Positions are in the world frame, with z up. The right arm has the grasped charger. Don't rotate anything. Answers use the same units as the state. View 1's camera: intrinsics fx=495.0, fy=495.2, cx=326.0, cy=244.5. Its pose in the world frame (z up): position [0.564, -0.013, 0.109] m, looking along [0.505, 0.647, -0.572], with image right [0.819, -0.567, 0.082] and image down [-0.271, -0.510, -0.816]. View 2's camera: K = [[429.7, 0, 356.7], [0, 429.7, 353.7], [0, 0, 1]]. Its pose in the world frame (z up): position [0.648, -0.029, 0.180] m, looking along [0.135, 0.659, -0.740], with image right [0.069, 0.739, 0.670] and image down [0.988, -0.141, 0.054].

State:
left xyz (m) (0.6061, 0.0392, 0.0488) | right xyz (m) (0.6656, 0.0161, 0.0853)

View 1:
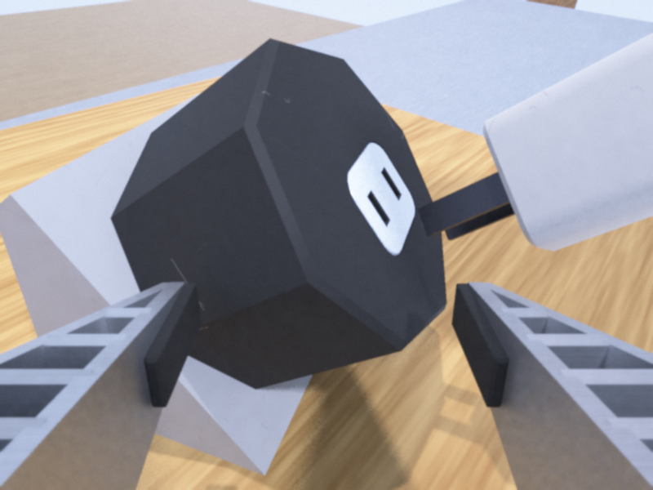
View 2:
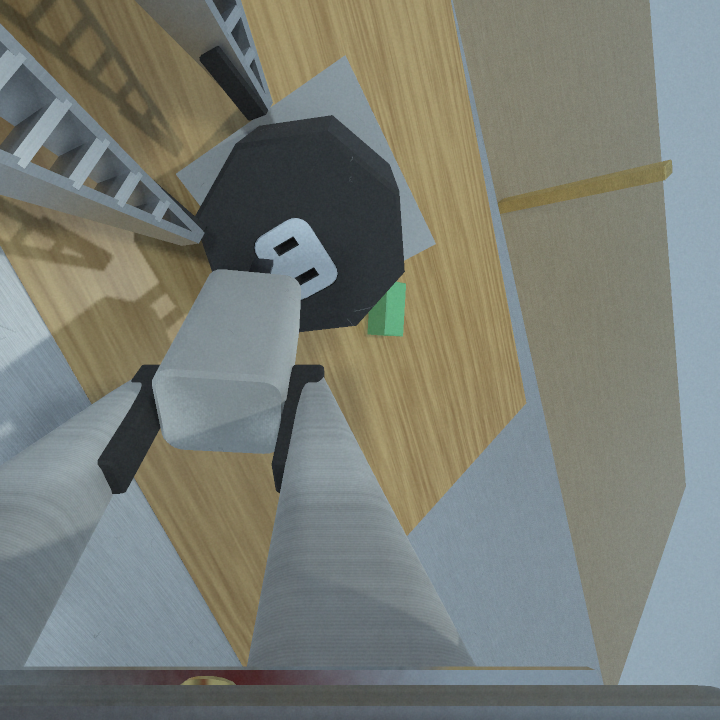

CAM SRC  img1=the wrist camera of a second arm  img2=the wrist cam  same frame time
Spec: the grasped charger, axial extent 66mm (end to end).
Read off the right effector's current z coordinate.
0.0853
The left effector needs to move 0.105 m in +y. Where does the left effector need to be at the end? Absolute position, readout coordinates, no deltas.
(0.6061, 0.1442, 0.0488)
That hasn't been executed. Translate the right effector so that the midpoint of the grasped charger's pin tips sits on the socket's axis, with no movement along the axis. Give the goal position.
(0.6639, 0.0232, 0.0932)
